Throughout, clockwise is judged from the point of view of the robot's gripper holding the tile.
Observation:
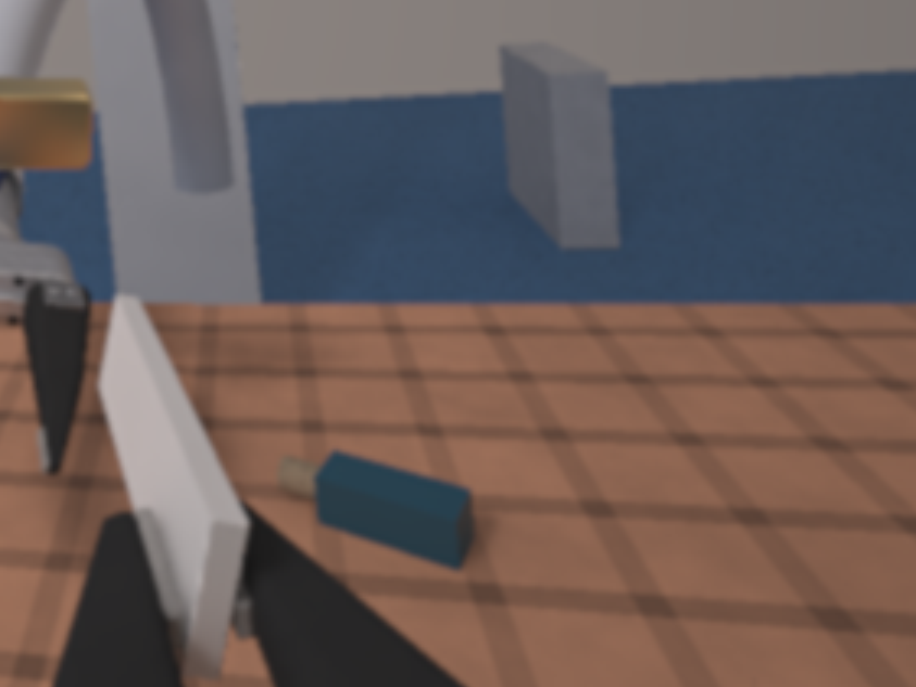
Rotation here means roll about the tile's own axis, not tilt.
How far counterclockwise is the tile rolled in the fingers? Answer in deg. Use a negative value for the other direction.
-17
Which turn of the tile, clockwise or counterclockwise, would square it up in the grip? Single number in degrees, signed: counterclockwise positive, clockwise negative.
17
